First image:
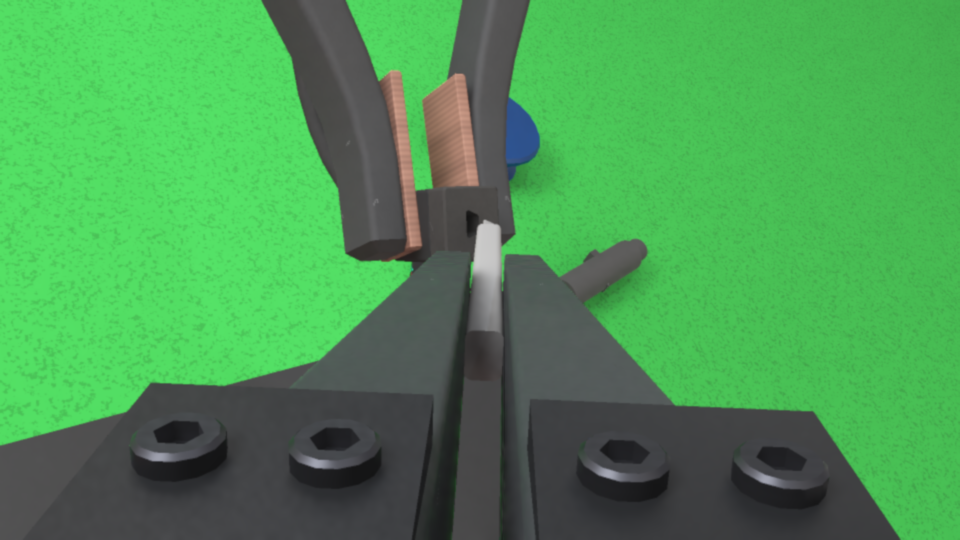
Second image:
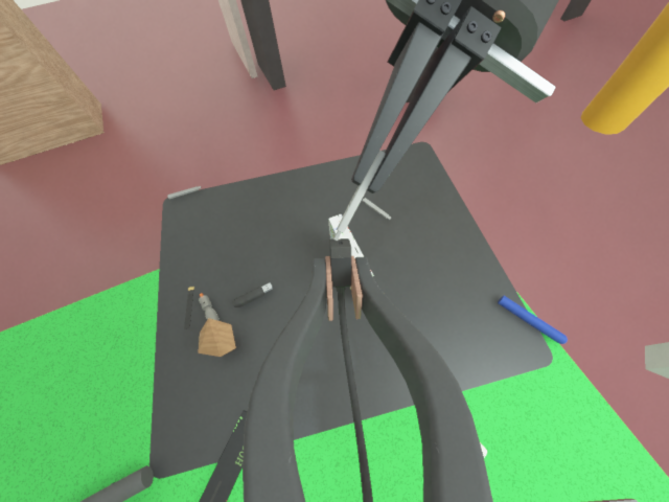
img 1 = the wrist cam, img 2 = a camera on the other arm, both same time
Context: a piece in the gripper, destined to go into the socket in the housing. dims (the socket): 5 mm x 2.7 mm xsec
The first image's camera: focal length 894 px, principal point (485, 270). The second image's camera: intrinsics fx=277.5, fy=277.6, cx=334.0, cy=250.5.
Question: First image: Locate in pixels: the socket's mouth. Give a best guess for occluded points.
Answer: (472, 223)
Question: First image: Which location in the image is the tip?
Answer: (489, 231)
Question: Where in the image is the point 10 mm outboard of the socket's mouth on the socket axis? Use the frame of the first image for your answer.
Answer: (500, 222)
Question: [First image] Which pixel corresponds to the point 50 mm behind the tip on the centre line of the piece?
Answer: (484, 345)
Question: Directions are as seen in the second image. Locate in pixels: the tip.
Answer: (335, 239)
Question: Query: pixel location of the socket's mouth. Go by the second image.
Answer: (340, 242)
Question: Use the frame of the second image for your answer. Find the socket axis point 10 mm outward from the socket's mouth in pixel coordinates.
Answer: (339, 225)
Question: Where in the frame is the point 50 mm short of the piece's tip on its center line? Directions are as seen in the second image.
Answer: (377, 158)
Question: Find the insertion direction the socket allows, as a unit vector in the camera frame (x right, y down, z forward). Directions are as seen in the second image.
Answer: [0.02, 0.93, 0.38]
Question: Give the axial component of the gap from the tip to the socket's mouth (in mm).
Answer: 1.2 mm
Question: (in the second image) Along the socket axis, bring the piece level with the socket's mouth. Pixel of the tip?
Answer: (335, 241)
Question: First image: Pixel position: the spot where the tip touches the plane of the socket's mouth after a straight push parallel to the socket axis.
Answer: (485, 231)
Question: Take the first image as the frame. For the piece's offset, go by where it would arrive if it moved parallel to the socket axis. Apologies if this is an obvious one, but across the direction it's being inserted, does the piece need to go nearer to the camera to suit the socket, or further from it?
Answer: nearer
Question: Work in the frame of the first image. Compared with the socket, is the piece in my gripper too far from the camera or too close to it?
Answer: It's too far from the camera.
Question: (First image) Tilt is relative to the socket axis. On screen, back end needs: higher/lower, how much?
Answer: Higher, 17°
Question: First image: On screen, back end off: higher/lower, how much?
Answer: Lower, 17°
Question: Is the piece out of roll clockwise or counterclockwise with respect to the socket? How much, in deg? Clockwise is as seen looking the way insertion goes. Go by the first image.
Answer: 0°
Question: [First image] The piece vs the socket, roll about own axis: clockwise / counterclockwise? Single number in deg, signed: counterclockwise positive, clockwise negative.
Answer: 0
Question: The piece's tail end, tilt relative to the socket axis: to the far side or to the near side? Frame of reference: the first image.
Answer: near side
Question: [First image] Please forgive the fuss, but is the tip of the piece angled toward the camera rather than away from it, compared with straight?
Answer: No
